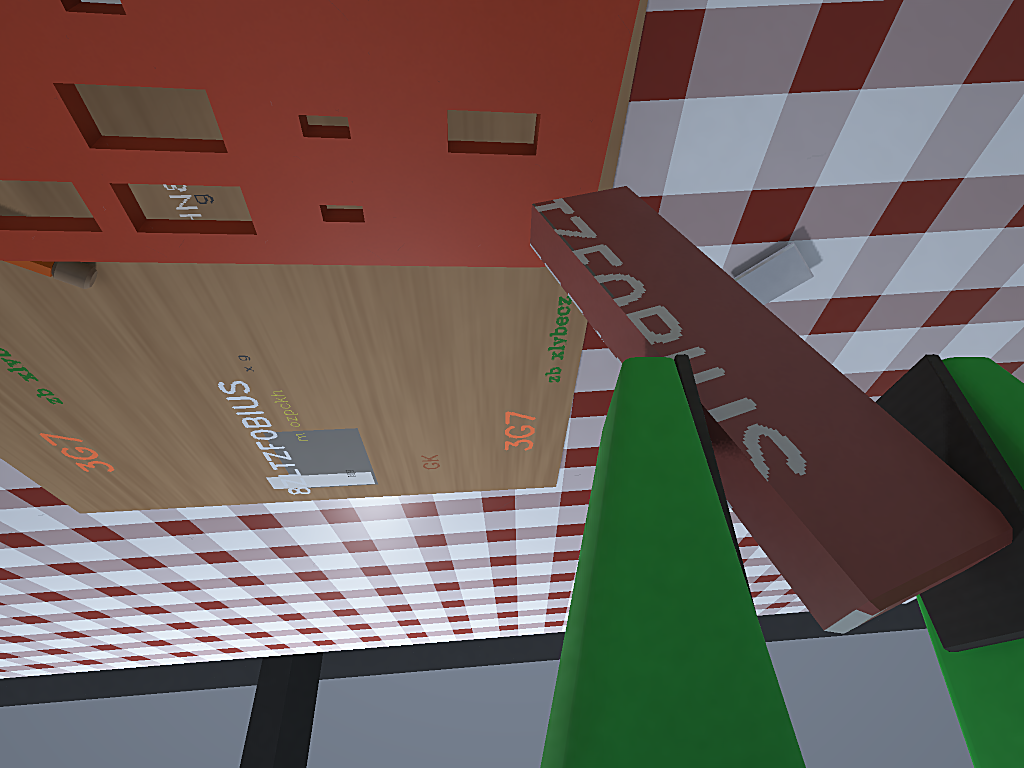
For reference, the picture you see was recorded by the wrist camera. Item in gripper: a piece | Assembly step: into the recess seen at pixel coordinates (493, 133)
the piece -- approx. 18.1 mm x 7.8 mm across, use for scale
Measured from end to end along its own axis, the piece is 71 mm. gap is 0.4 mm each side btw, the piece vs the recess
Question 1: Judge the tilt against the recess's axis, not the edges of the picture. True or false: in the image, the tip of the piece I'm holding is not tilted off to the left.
False

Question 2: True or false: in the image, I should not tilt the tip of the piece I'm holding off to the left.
True

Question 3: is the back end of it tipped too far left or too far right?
right

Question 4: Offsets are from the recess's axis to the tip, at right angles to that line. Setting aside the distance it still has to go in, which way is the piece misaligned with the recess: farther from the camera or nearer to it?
Farther

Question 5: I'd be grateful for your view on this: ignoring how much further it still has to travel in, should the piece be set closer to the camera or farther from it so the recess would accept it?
closer

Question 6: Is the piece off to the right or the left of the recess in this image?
The right

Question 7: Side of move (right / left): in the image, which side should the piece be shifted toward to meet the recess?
Left

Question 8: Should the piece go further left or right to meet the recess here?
left

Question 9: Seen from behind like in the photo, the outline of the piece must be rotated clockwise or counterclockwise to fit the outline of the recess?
clockwise

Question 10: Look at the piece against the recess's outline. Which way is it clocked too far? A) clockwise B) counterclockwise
B
